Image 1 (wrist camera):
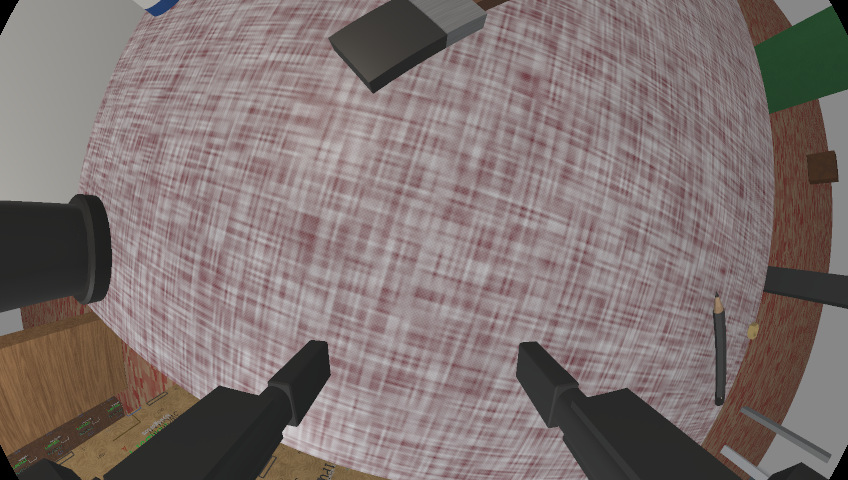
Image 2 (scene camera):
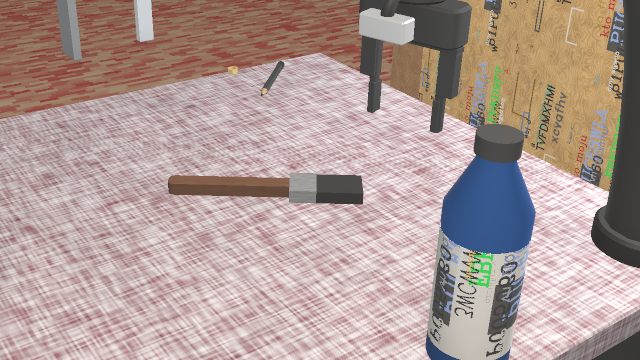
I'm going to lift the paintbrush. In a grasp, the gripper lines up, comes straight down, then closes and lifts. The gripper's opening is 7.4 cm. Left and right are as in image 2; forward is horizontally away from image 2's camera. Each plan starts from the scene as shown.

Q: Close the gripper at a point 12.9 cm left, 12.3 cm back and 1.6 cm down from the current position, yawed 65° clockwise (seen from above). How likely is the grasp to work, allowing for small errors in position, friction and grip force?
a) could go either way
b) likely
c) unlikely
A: a

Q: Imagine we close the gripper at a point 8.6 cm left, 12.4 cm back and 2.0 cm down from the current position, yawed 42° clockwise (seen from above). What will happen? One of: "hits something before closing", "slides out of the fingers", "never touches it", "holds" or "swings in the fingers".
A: holds

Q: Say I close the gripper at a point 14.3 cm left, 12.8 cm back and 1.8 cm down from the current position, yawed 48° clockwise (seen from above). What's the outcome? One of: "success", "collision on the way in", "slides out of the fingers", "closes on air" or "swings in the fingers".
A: success

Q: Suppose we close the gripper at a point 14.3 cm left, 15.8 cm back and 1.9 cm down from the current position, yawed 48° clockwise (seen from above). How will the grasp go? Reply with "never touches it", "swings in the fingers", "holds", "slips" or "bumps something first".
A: bumps something first

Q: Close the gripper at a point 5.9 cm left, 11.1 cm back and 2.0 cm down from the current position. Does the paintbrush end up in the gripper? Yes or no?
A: No

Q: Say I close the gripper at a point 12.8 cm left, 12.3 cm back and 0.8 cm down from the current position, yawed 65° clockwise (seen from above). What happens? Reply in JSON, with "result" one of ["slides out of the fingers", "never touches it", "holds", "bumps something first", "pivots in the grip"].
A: {"result": "never touches it"}

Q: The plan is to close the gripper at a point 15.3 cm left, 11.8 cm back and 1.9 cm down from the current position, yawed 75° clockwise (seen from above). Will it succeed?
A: Yes.

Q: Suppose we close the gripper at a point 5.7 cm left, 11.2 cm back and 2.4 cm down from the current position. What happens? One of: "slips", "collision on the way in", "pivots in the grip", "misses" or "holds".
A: slips

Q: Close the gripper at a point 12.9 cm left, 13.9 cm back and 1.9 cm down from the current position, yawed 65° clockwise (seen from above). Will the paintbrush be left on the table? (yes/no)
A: no
